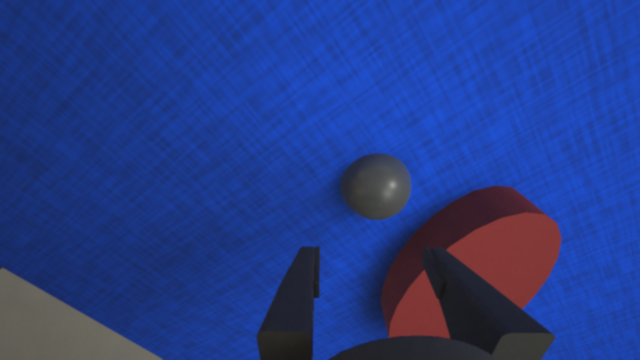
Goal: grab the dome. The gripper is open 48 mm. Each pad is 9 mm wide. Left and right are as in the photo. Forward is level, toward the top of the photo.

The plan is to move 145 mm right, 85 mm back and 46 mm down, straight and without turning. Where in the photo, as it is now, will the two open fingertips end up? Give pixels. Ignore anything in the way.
(510, 295) and (574, 295)

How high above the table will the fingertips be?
4 mm

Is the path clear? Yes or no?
No
